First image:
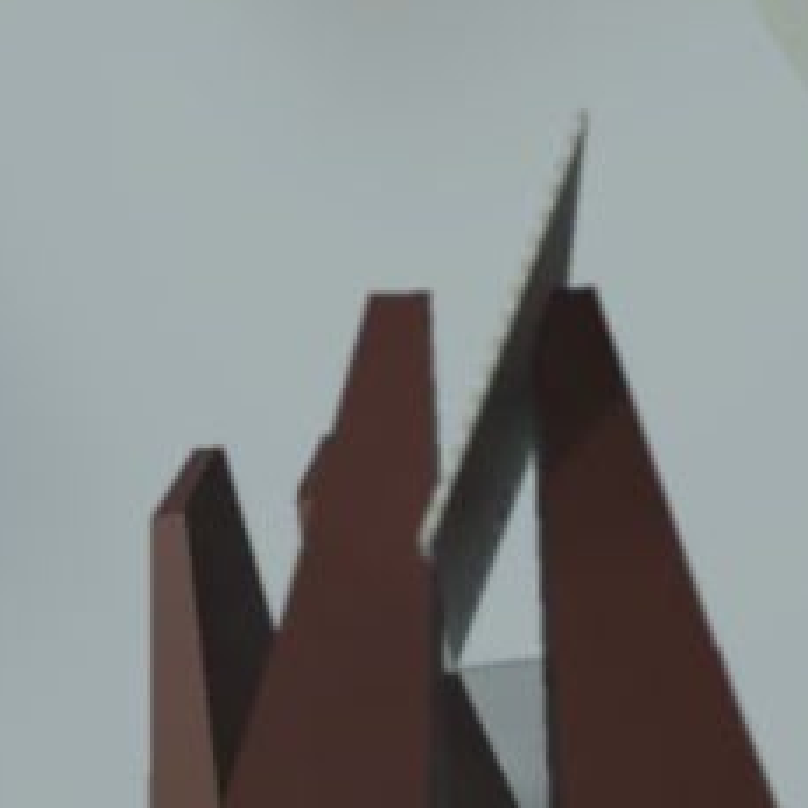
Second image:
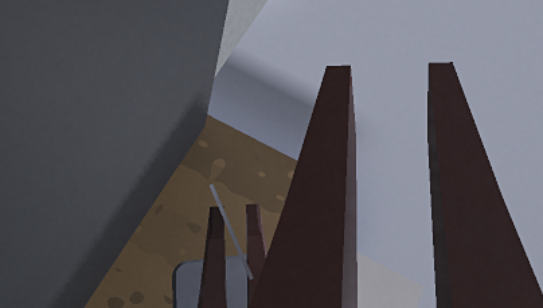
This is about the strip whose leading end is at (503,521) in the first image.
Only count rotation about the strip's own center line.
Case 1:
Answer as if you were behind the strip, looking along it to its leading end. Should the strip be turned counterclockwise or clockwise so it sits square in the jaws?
Counterclockwise

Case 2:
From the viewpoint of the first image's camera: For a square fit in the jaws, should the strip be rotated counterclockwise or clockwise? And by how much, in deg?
Counterclockwise, 22°

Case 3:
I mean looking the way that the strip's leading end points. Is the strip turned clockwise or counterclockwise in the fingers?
Clockwise
